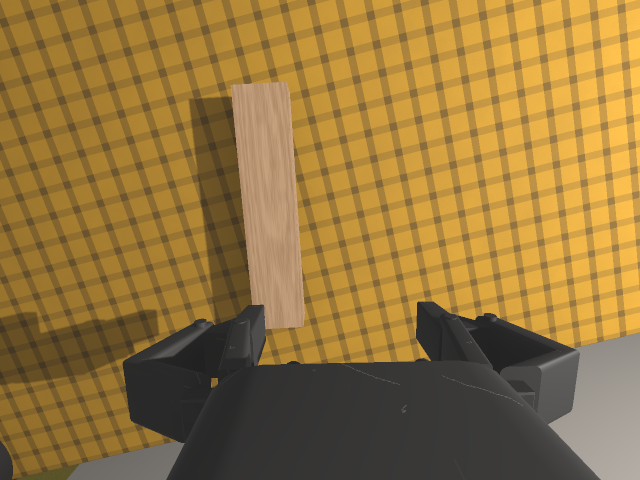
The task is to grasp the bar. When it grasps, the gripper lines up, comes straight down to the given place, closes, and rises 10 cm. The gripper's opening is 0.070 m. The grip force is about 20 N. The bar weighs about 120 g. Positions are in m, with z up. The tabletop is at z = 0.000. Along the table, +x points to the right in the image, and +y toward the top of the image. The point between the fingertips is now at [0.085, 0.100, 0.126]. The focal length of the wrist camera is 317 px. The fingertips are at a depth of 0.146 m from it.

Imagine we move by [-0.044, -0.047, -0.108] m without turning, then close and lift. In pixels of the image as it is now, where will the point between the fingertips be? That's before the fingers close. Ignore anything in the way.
[276, 318]

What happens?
It's held firmly, and lifts cleanly.
